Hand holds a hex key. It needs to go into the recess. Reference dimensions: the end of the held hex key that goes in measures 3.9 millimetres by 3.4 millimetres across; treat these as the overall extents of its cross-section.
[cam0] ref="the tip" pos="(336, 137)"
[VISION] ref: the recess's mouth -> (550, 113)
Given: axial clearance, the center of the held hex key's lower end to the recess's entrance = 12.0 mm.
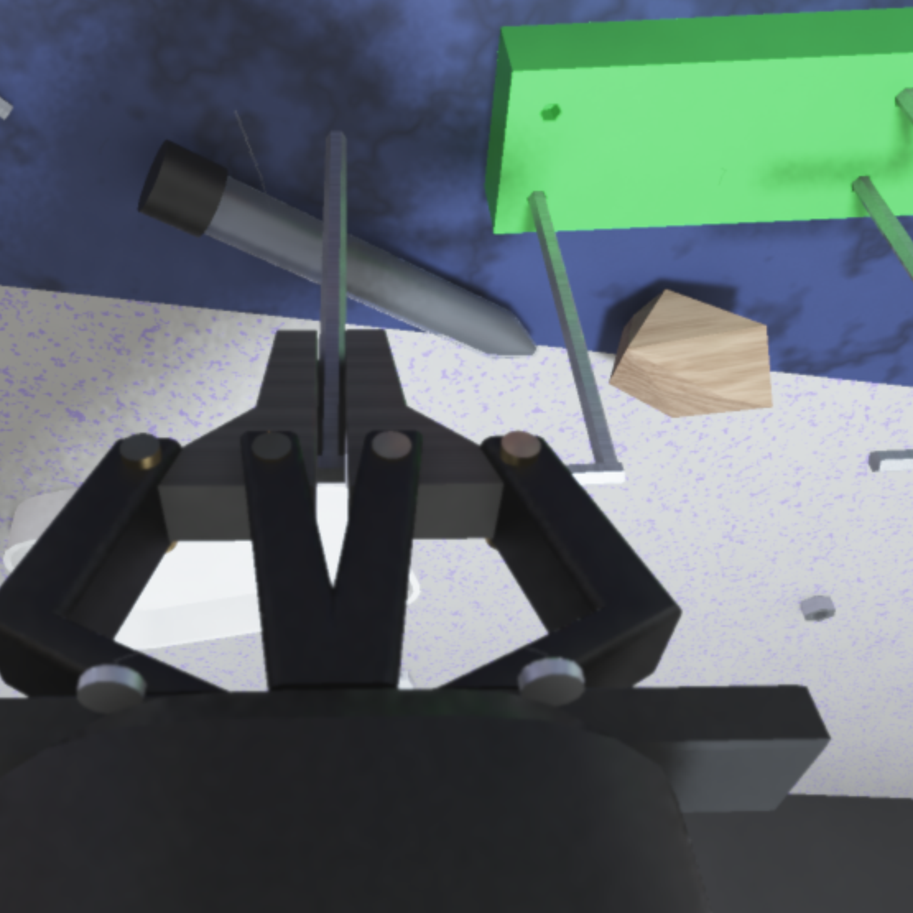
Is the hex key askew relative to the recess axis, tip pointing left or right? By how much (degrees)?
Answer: 1° right
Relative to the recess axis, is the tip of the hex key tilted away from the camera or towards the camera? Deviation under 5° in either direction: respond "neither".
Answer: neither
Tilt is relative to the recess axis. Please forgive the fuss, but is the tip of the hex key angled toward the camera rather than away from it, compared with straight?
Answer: No
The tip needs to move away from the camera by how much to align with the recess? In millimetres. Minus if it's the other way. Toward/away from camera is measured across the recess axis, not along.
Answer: 13.0
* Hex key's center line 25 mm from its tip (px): (334, 216)
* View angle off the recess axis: 34°
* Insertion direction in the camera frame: [-0.03, -0.78, 0.62]
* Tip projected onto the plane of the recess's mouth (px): (335, 103)
